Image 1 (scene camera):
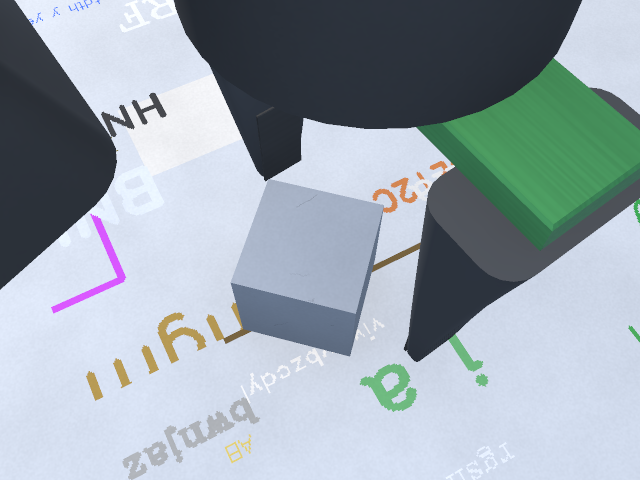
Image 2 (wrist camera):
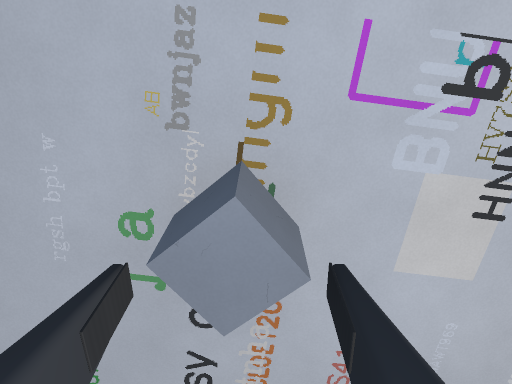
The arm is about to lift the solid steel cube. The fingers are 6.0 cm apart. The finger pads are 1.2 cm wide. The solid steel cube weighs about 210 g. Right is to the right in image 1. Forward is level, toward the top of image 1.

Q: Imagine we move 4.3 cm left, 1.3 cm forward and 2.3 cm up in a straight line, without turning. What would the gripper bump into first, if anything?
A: The solid steel cube
